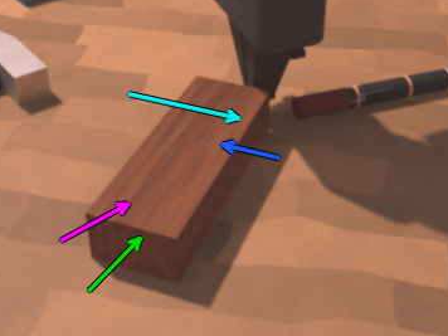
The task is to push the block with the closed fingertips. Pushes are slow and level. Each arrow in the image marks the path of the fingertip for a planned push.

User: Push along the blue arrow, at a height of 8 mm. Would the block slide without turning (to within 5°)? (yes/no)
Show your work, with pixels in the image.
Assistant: The push goes from (278, 157) to (223, 144).
In the image, it goes mostly left.
The center of mass is at (188, 166). Projected to the push's height, it's at (189, 177).
The push's line passes above the center of mass.
Pushing left, above the center of mass, turns it counterclockwise.
Answer: no
